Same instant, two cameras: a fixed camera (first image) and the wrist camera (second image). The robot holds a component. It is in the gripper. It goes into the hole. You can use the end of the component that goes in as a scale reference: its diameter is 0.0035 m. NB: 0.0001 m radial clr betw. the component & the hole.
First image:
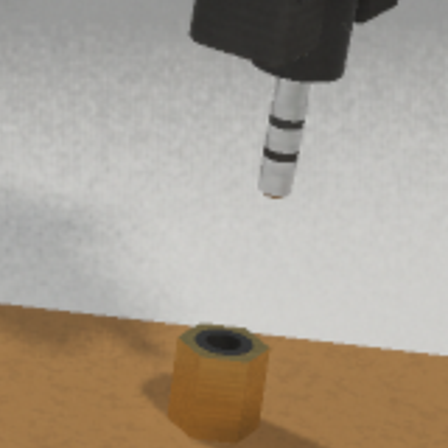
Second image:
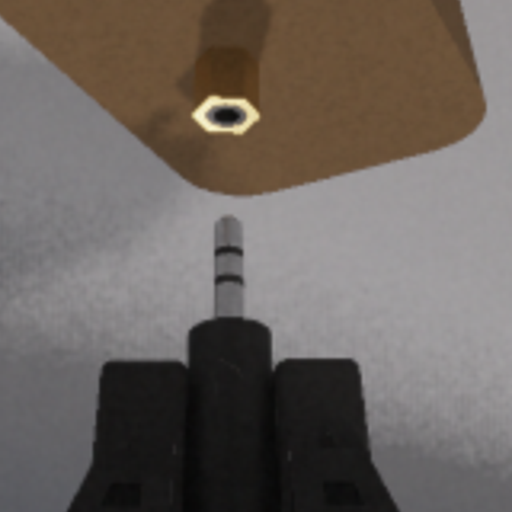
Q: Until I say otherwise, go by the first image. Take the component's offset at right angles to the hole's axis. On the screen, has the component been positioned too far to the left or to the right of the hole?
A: It has been positioned too far to the right.
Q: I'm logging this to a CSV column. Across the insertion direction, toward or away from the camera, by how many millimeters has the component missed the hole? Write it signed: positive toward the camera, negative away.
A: 1.8
